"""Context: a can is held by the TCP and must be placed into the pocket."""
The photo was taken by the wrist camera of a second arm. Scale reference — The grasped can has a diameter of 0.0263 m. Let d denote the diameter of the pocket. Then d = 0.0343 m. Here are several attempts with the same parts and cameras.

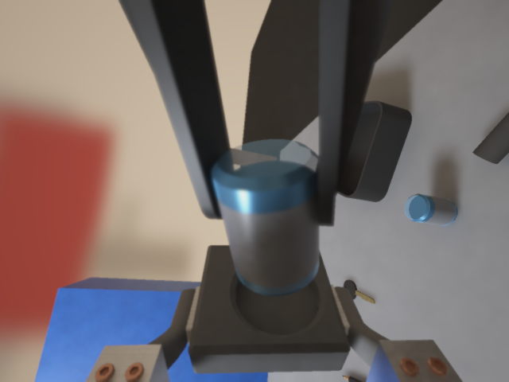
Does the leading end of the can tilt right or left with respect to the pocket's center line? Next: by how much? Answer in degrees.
8 degrees right
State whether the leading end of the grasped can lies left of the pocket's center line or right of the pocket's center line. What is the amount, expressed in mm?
1.0 mm left

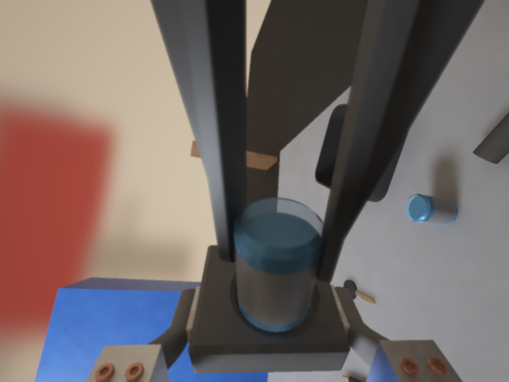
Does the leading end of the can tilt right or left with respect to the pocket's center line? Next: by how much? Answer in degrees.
0 degrees
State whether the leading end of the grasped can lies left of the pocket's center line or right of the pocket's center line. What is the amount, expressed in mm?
1.2 mm left

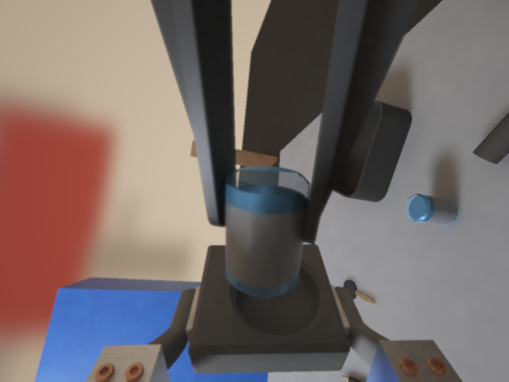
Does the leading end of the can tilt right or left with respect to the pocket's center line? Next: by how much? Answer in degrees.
1 degree left
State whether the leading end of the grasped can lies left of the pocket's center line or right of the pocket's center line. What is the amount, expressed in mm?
6.3 mm left

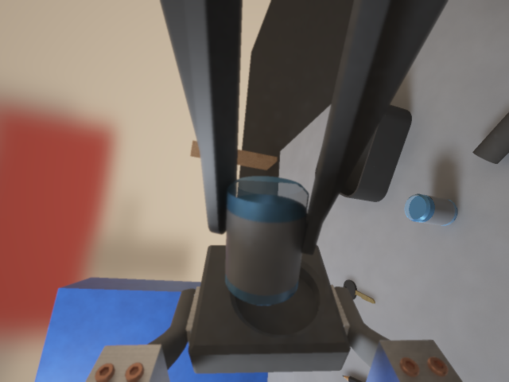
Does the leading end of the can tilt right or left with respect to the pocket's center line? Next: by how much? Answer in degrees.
1 degree left
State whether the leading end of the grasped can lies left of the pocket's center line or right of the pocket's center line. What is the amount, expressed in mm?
6.3 mm left

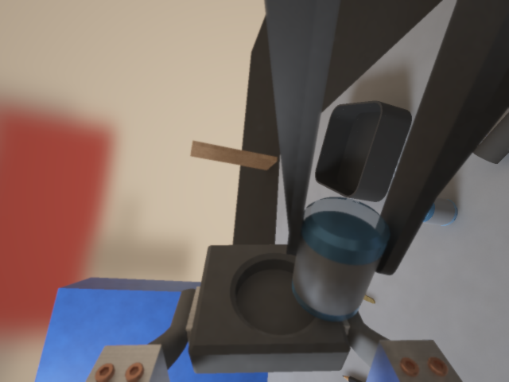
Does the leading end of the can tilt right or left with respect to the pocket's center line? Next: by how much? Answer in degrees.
1 degree left
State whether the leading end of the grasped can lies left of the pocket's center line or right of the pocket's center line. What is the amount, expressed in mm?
18.2 mm right

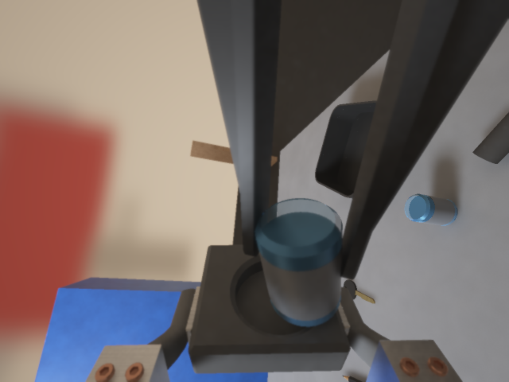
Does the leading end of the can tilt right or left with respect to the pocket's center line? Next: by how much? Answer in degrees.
10 degrees right
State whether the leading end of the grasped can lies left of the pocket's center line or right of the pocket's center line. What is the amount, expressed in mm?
10.6 mm right
